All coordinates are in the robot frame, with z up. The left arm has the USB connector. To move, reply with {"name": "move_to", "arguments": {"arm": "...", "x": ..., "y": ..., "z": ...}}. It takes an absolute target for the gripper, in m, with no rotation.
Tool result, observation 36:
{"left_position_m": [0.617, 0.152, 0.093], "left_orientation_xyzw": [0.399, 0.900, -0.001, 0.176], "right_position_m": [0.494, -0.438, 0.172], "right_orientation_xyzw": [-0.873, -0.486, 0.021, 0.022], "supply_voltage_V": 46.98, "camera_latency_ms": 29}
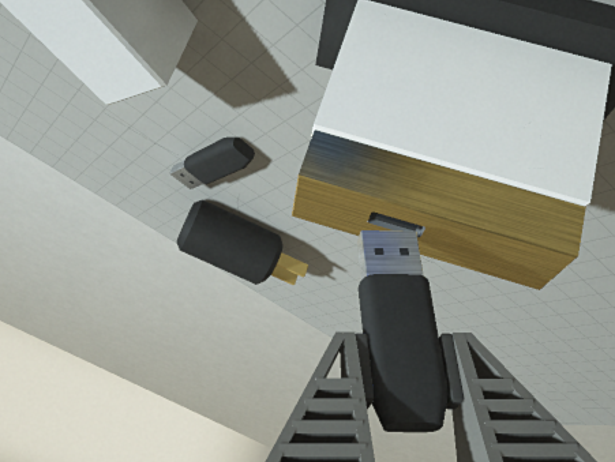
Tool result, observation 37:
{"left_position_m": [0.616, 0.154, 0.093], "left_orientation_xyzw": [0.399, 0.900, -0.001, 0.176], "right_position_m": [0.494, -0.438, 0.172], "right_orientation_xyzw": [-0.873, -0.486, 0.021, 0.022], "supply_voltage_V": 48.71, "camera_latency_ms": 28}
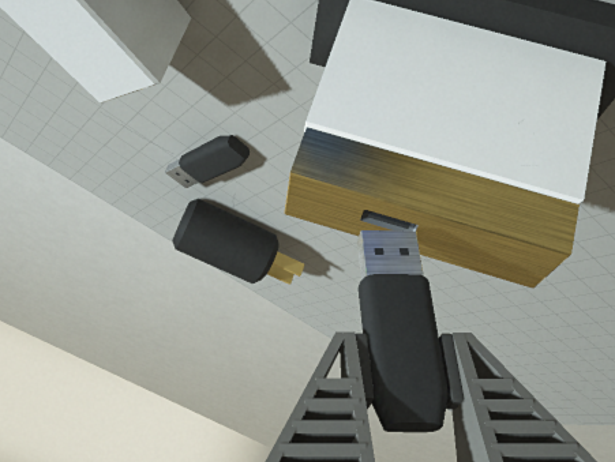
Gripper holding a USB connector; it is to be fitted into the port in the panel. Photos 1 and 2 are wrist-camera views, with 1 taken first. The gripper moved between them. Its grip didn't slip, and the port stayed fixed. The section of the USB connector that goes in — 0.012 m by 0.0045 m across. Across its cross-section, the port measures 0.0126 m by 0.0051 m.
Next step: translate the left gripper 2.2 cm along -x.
{"name": "move_to", "arguments": {"arm": "left", "x": 0.594, "y": 0.154, "z": 0.093}}
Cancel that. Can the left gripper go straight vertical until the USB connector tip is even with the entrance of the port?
{"name": "move_to", "arguments": {"arm": "left", "x": 0.616, "y": 0.154, "z": 0.087}}
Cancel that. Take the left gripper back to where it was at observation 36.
{"name": "move_to", "arguments": {"arm": "left", "x": 0.617, "y": 0.152, "z": 0.093}}
